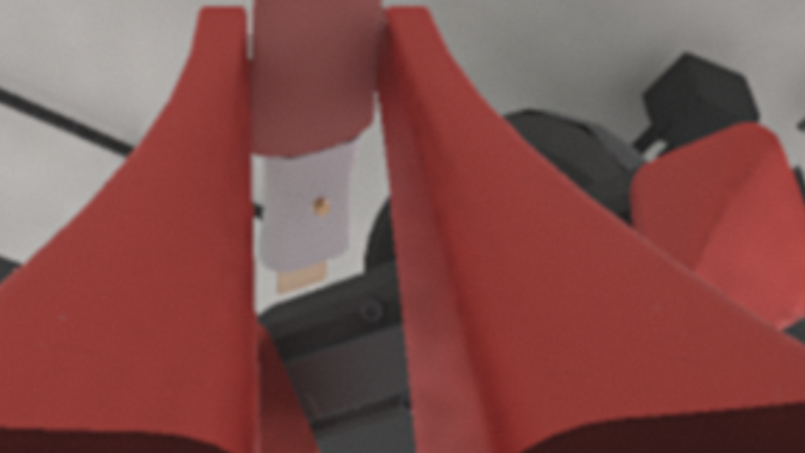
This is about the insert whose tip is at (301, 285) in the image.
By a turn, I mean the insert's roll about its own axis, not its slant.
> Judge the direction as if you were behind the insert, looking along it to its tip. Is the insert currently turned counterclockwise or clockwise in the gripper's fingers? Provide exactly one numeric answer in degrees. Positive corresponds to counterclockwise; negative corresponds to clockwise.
+23

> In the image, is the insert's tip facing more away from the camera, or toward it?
away

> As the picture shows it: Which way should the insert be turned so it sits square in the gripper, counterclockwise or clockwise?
clockwise

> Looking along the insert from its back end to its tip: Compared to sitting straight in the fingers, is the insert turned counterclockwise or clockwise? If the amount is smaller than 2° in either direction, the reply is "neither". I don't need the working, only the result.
counterclockwise

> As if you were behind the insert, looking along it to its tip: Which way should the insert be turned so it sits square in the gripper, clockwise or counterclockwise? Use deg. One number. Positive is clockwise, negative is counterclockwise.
+23
